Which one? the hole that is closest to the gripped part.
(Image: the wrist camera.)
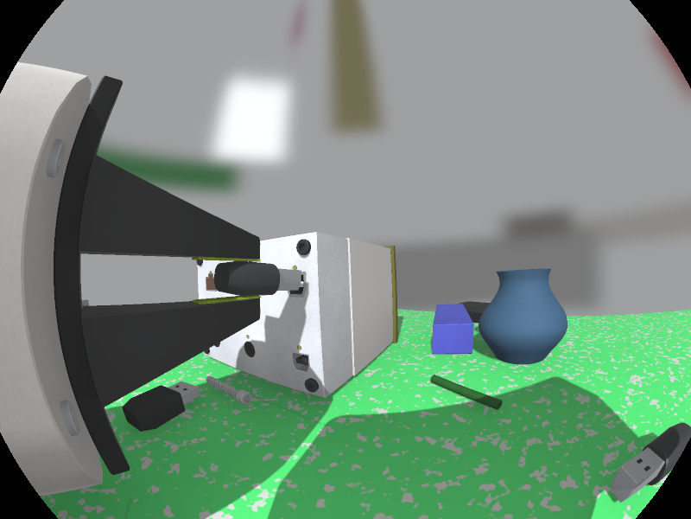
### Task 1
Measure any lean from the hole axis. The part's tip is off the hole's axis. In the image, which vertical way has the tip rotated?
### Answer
Down
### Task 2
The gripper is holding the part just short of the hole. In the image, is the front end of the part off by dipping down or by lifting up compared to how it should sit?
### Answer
down
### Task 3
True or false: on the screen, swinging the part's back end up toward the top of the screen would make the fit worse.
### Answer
True
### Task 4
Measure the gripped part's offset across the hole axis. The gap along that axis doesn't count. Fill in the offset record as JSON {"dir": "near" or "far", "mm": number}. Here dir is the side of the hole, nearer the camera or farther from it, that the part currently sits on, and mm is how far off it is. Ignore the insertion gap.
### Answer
{"dir": "near", "mm": 4}
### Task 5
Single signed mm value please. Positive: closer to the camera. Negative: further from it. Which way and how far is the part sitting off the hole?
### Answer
4
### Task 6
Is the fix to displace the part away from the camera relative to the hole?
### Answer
Yes
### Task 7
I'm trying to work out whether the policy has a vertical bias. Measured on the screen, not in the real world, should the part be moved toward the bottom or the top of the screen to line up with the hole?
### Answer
Bottom
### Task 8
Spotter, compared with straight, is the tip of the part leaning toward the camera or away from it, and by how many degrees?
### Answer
Toward the camera, 4°
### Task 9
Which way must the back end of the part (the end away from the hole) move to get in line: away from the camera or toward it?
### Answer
Toward it
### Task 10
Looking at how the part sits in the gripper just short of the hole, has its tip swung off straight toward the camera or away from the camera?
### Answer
Its tip has swung 4° toward the camera.
